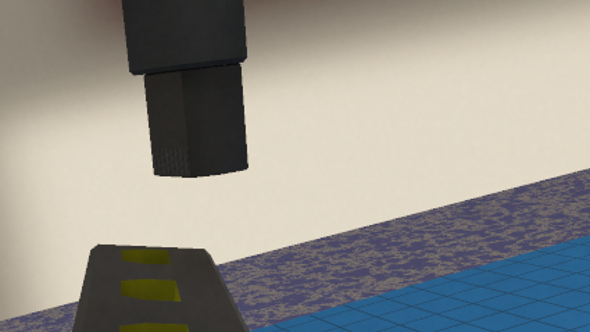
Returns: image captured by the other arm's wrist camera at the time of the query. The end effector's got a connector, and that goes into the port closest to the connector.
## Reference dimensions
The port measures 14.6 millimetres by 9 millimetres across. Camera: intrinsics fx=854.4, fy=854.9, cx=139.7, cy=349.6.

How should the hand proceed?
Swing the connector's rear end 9 degrees to the right, pivoting on its tip. Turn it 30 degrees clockwise, as seen from its rear end. Shift the connector 6.0 mm to the left and 2.5 mm further from the camera. Then guide it straight in.
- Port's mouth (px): [149, 289]
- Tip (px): [196, 172]
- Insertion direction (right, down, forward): [-0.05, 0.96, 0.29]
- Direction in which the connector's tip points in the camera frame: [0.11, 0.95, 0.30]
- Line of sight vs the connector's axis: 84 degrees
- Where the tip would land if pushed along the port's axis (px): [187, 294]
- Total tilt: 9 degrees
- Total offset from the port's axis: 6.5 mm
